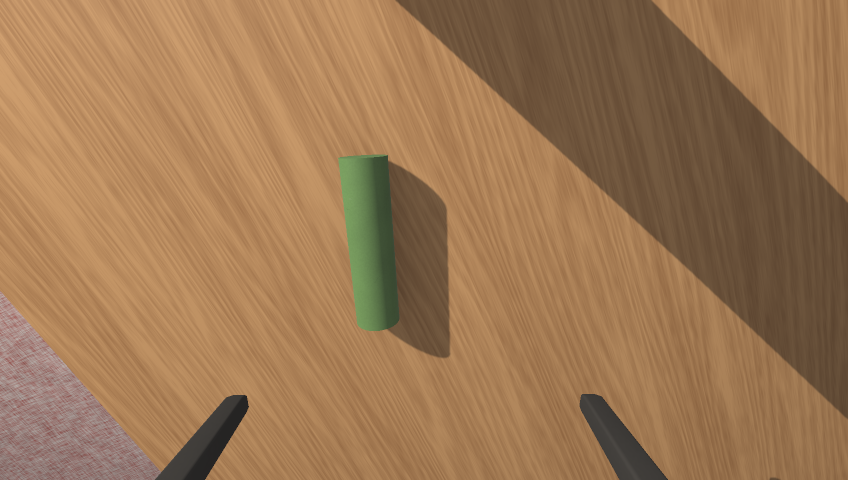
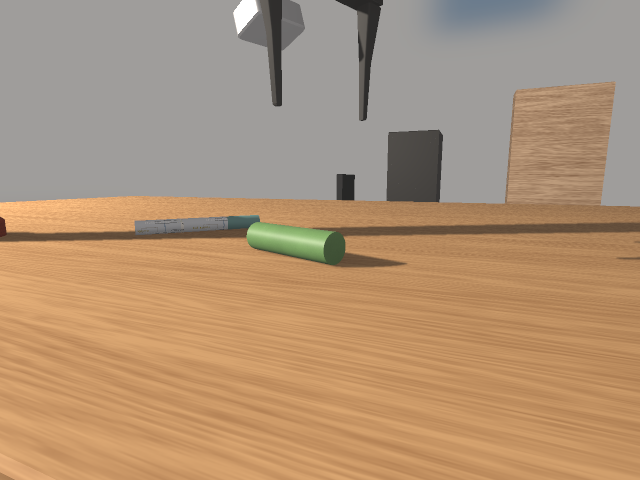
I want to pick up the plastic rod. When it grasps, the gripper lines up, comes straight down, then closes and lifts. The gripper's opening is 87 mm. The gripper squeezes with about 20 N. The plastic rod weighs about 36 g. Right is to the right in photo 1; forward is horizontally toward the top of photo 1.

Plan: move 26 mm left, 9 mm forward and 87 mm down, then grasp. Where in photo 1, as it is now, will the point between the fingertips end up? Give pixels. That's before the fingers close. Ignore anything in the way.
(365, 254)

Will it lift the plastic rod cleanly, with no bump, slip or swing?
No.

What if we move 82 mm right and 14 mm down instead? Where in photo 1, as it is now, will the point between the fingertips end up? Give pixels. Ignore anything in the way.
(687, 366)
